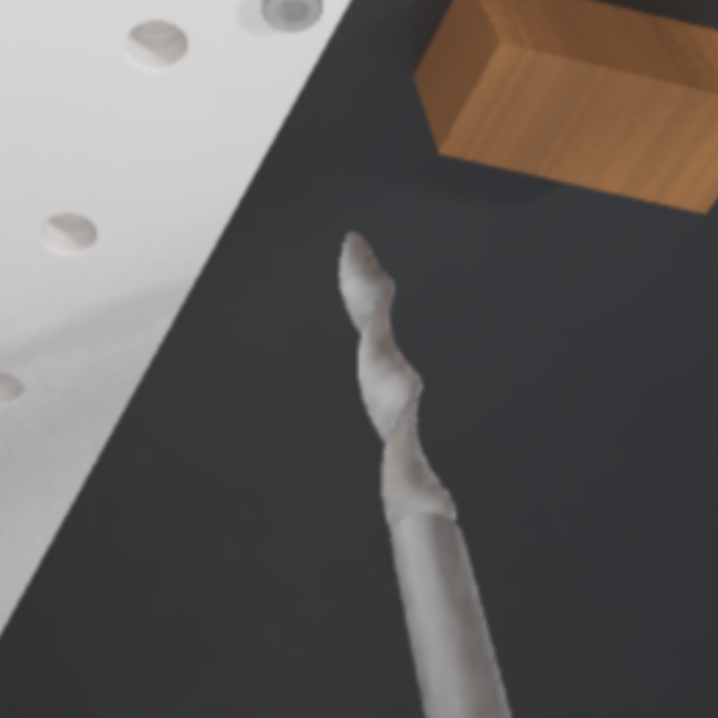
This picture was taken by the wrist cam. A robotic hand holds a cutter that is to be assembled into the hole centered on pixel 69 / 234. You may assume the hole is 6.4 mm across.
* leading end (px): [360, 252]
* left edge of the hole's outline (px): [41, 236]
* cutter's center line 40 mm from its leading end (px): [436, 581]
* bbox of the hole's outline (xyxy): [40, 214, 97, 254]
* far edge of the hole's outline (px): [72, 254]
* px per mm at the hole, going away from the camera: 6.3
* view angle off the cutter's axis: 36°
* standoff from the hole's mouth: 4 mm
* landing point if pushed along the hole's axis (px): [353, 223]
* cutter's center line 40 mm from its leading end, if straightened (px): [456, 669]

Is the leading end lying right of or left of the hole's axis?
right

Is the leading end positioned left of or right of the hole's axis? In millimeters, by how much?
right, 32 mm

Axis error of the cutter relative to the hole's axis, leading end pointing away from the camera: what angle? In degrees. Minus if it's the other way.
14

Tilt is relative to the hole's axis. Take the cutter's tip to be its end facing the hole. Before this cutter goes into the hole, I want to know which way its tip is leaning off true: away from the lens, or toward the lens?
Away from the lens

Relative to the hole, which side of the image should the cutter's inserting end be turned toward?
Left
